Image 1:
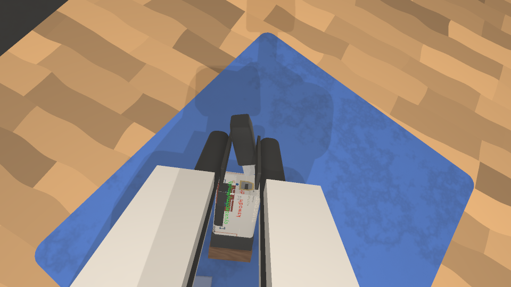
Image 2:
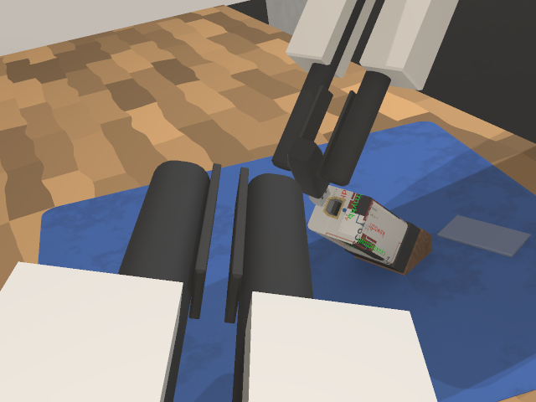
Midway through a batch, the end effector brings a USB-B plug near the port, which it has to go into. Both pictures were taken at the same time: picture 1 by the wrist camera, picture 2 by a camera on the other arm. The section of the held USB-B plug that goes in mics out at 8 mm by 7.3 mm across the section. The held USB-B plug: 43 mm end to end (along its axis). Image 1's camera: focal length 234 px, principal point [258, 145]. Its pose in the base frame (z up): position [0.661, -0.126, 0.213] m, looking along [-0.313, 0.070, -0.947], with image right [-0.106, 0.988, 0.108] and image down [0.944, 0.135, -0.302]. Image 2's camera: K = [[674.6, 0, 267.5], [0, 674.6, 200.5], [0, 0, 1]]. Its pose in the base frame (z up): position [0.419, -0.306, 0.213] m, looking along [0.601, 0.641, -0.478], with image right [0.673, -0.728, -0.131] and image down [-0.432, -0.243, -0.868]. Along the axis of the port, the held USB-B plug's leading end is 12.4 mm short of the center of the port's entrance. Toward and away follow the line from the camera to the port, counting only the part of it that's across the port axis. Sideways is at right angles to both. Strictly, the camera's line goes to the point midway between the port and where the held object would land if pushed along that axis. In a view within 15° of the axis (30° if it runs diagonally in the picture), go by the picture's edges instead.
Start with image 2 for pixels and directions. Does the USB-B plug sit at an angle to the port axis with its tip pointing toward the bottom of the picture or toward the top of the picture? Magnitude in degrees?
18° down
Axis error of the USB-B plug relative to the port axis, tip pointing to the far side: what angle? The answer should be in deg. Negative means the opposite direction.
12
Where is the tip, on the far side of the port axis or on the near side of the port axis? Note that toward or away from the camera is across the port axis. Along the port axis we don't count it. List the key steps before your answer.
Image 2: tip at [319, 197], port at [333, 206]
Image 1: tip at [250, 171], port at [246, 185]
Let g be the gap along the axis, d the offset away from image 2's camera, and s the offset downward in image 2
s ≈ 0.0 mm
In image 2 it looks 7.9 mm out along the axis: 0.58 g + 0.82 d = 7.9
In image 1 it looks 9.8 mm out along the axis: 0.8 g - 0.09 d + 0.59 s = 9.8
Solving: g = 12.4 mm, d = 0.9 mm
So: far side
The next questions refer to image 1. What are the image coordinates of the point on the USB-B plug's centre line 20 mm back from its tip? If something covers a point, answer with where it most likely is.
[245, 150]
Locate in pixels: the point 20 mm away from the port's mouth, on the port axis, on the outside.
[250, 161]
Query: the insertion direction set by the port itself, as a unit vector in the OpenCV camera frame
[-0.15, 0.88, 0.45]
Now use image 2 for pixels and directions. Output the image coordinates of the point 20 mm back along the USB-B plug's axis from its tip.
[311, 176]
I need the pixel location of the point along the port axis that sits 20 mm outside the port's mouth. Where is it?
[312, 193]
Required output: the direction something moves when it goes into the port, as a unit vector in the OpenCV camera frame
[0.57, 0.32, 0.76]
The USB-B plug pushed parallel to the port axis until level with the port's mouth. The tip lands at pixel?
[332, 205]
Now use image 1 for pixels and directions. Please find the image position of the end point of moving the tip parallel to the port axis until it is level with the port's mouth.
[247, 186]
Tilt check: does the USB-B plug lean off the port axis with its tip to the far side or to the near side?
far side
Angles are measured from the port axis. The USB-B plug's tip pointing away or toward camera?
away
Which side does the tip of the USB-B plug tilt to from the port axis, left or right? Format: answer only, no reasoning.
right
